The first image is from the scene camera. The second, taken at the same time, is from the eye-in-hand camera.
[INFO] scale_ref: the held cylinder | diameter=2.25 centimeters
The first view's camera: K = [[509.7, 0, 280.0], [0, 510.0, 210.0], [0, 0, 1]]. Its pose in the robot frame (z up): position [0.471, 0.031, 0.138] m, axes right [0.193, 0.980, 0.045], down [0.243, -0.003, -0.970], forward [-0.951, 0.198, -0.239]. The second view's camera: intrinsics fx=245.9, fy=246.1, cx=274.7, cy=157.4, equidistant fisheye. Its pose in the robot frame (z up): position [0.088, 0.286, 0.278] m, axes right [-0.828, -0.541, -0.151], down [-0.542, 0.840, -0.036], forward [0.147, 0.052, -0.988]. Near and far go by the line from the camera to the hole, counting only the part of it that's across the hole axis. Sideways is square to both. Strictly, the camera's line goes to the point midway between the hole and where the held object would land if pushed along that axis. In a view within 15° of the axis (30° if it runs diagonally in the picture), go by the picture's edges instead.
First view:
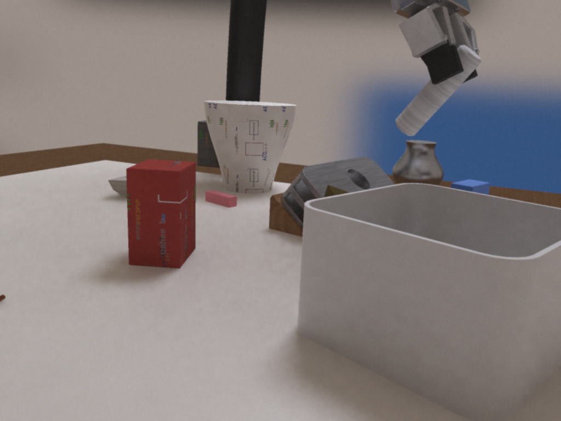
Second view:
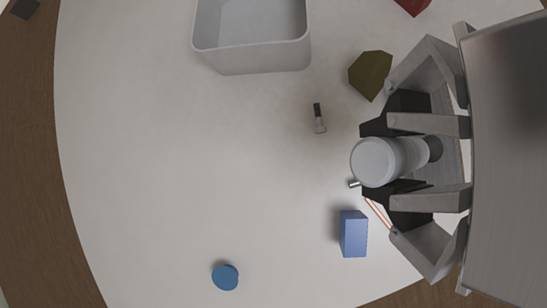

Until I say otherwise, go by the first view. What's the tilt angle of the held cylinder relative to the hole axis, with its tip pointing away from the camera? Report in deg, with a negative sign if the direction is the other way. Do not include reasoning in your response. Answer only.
0

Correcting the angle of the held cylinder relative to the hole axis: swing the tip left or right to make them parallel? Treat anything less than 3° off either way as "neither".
neither

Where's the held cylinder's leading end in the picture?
[403, 128]

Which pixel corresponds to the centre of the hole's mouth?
[359, 179]

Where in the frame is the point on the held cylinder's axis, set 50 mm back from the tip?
[441, 86]

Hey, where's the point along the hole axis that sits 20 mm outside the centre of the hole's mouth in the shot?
[371, 165]

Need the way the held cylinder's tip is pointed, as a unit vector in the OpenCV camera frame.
[-0.53, 0.65, 0.55]

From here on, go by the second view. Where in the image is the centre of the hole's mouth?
[430, 148]

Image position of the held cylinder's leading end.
[415, 152]

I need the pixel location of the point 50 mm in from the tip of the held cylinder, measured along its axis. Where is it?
[395, 157]

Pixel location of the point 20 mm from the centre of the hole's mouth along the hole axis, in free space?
[426, 149]

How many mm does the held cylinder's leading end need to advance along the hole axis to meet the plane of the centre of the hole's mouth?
67.2 mm

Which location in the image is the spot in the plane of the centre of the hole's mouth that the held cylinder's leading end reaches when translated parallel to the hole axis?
[431, 149]

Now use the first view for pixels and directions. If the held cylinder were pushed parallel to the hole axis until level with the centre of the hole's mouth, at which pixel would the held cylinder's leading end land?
[358, 178]
